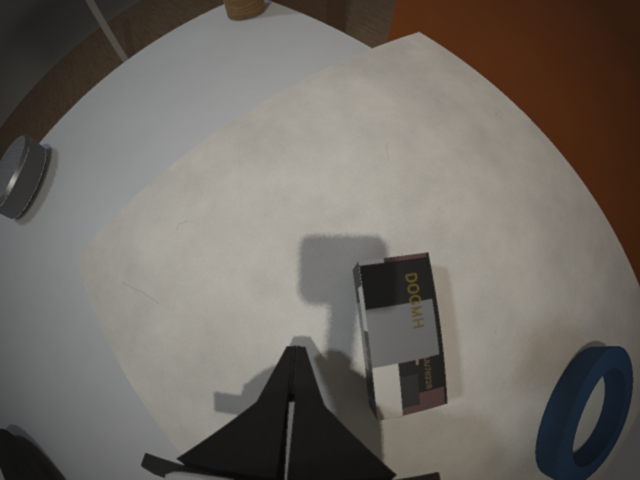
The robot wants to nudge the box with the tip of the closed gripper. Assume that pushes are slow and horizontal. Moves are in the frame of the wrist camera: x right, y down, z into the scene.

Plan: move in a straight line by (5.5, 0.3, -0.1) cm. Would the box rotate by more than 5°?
Yes.
